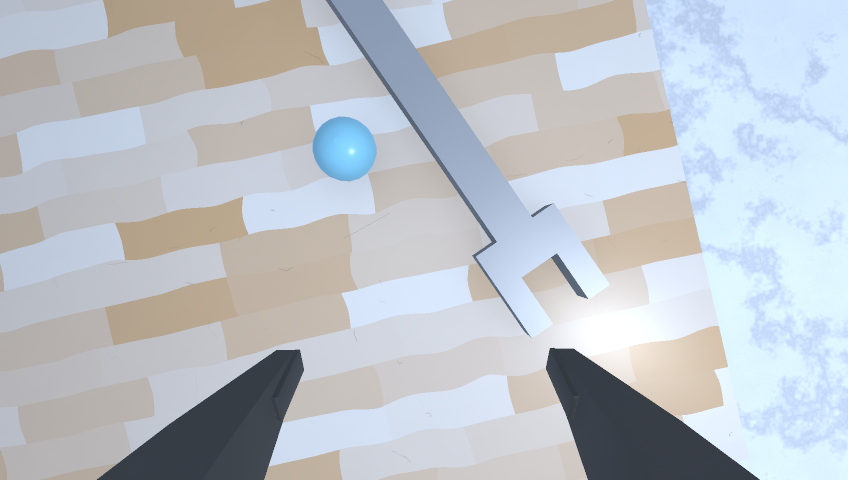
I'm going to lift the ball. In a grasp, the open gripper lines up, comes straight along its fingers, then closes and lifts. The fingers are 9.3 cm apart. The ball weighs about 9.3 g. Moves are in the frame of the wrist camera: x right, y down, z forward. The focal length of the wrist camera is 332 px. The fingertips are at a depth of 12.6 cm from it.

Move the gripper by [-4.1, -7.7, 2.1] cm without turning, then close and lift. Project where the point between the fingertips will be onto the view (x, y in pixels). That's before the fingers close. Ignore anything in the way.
[331, 166]

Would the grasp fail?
Yes
